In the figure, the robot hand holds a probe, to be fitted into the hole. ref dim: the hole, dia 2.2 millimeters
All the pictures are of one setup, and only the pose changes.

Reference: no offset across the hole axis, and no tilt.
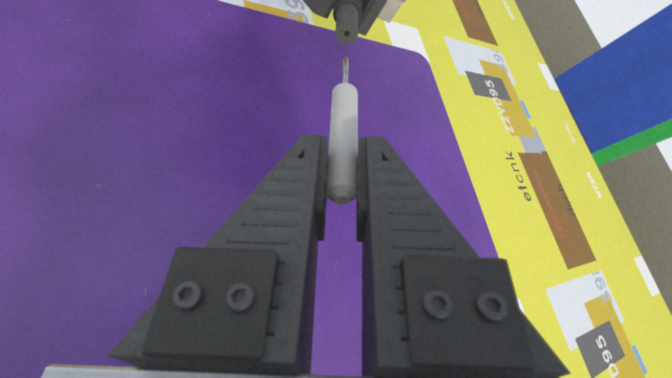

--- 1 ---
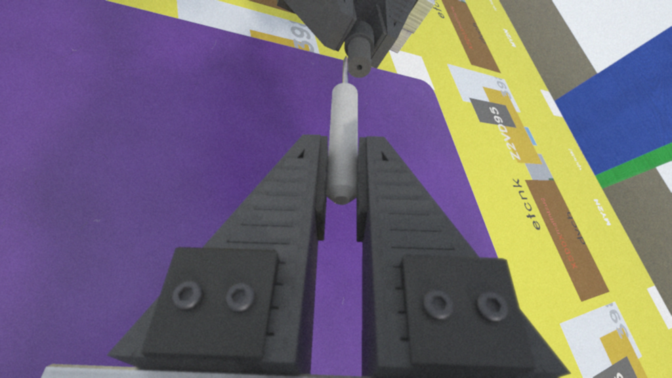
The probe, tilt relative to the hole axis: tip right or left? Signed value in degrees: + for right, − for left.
0
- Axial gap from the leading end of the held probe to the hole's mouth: 0.9 mm

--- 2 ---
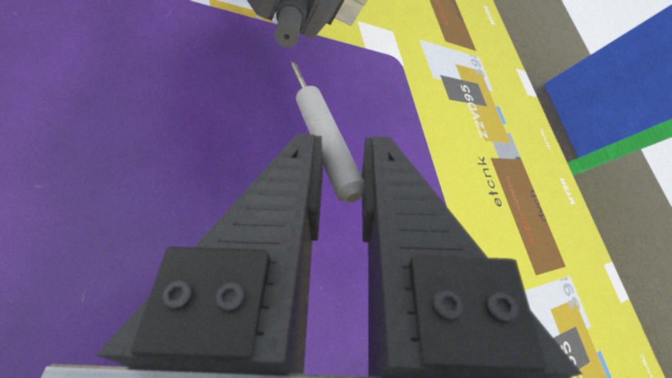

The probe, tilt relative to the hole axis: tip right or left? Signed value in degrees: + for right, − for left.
-20
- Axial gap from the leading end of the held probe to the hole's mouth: 13.1 mm

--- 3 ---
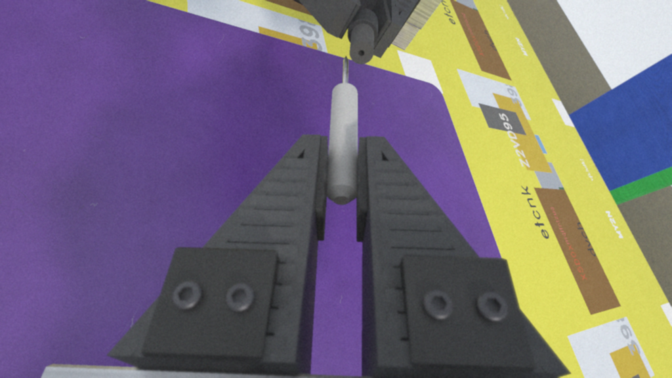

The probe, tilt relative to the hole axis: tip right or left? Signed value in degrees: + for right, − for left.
-3
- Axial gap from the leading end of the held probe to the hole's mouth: 2.8 mm

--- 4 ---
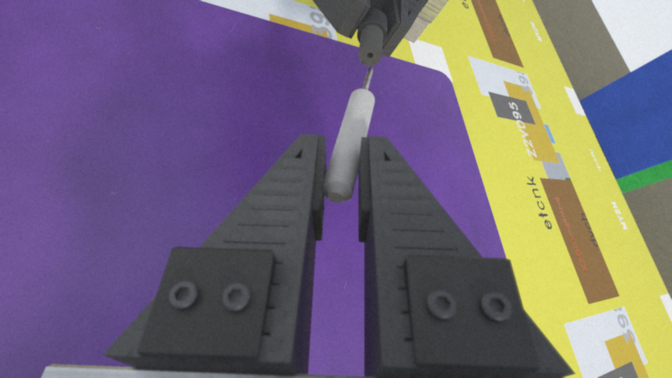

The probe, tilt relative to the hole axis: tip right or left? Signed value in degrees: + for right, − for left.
+6
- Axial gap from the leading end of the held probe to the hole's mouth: 6.1 mm

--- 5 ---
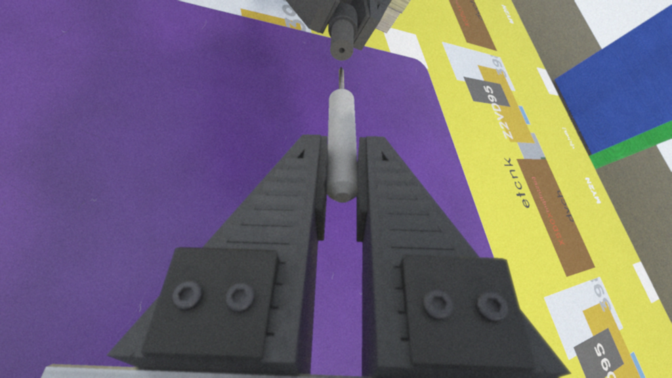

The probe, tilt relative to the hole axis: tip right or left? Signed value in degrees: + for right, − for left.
-2
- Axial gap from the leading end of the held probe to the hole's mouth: 8.7 mm

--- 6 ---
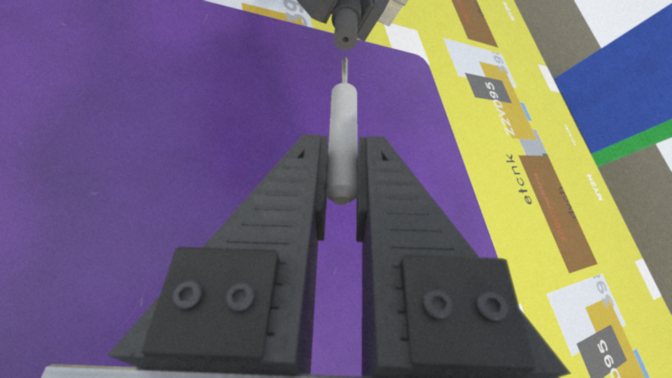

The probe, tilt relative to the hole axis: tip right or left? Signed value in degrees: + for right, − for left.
0
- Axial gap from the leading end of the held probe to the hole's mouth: 10.0 mm

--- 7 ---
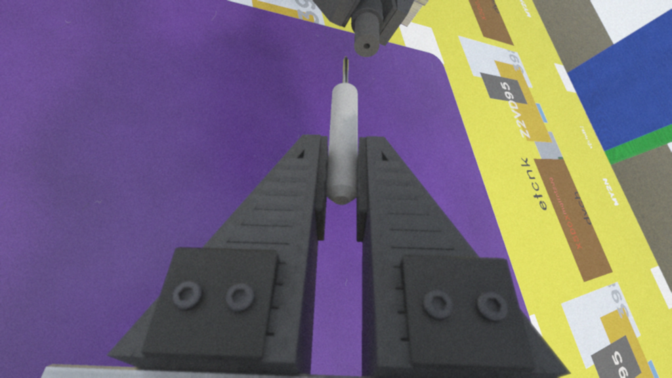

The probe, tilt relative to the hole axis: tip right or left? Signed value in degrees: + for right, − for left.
-1
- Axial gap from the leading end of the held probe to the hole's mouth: 0.2 mm
